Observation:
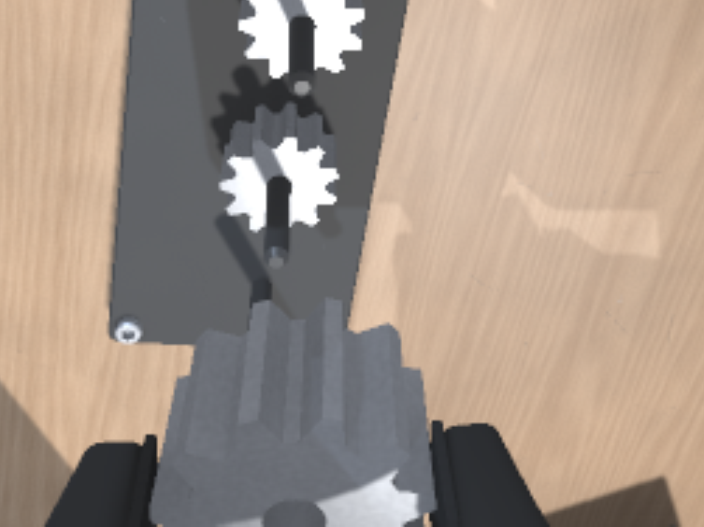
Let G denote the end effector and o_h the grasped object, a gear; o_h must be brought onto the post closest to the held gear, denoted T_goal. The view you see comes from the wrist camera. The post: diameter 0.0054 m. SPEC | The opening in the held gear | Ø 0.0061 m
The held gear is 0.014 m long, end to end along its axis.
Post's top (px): (301, 87)
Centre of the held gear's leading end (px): (300, 393)
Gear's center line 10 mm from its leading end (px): (295, 485)
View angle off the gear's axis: 50°
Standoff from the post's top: 6.78 cm
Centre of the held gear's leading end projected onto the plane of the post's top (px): (302, 65)

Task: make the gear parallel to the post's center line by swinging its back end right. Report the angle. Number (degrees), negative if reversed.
2

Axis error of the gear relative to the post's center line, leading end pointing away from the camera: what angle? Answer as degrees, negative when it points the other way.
0

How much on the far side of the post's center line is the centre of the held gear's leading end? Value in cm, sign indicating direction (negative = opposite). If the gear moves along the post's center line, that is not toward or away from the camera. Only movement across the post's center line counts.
-0.46

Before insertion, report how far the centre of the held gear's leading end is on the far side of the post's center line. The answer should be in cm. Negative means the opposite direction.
-0.46
